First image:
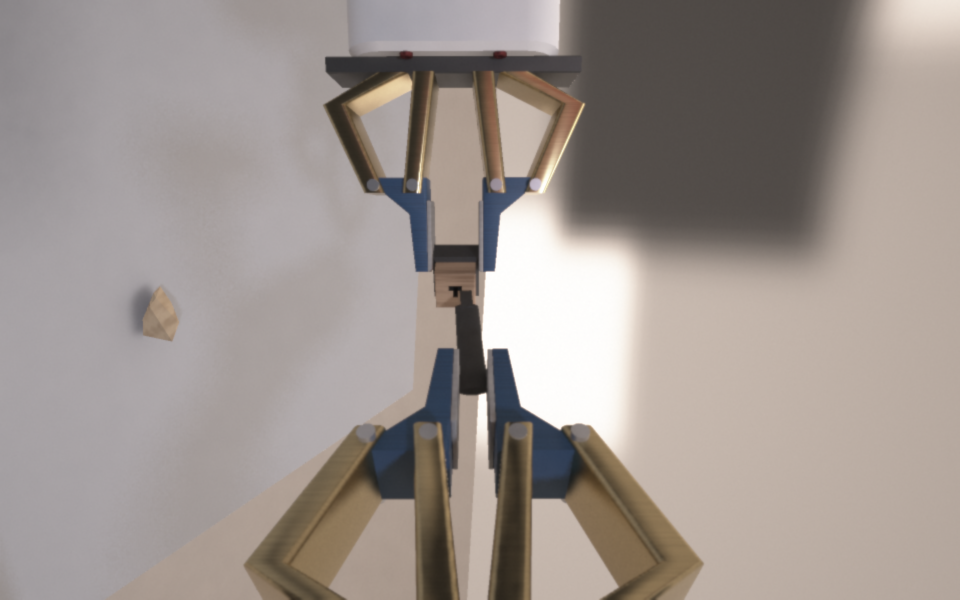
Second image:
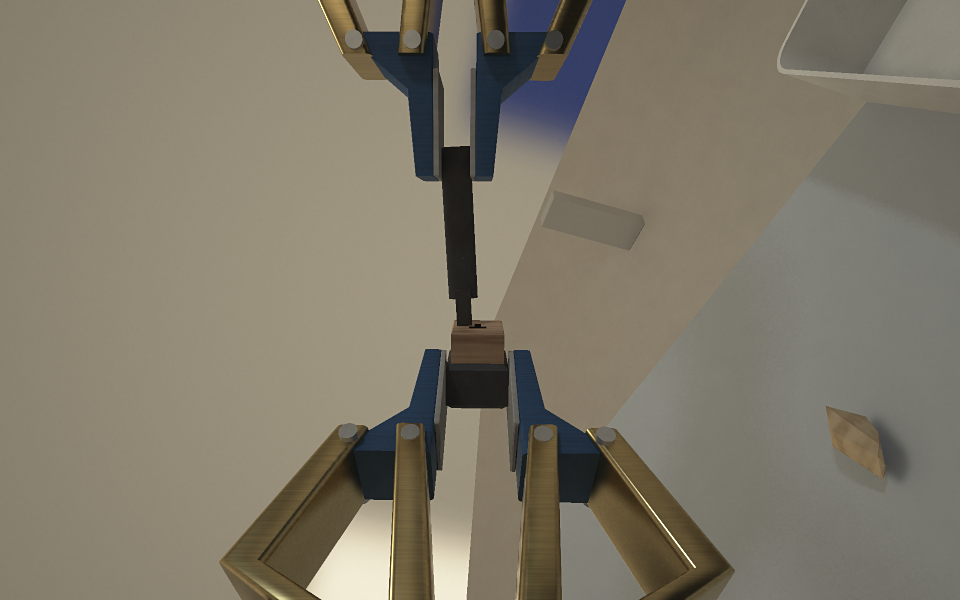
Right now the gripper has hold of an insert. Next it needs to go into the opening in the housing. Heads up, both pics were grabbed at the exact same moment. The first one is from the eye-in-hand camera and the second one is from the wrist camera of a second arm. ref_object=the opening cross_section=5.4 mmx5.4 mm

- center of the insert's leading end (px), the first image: (465, 295)
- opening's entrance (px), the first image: (455, 291)
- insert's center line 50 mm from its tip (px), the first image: (473, 382)
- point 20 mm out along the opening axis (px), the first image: (453, 321)
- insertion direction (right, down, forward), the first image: [0.00, -0.55, 0.84]
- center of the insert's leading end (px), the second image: (464, 324)
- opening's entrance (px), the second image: (477, 326)
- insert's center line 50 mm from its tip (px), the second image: (455, 160)
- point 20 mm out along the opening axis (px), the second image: (478, 262)
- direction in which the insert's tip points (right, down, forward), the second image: [0.05, 0.98, 0.20]
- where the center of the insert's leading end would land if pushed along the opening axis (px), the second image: (464, 324)
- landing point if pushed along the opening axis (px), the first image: (465, 294)
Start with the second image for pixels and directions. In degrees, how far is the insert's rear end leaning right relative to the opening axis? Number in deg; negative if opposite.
-3
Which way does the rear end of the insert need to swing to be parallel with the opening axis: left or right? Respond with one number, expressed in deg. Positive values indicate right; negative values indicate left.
3
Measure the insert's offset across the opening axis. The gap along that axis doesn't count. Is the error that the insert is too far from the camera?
Yes
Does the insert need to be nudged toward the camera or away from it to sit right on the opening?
Toward it
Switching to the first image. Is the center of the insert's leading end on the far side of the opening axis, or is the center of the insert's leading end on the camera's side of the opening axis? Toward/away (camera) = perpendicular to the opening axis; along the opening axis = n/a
far side
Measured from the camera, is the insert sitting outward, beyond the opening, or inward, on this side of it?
Outward
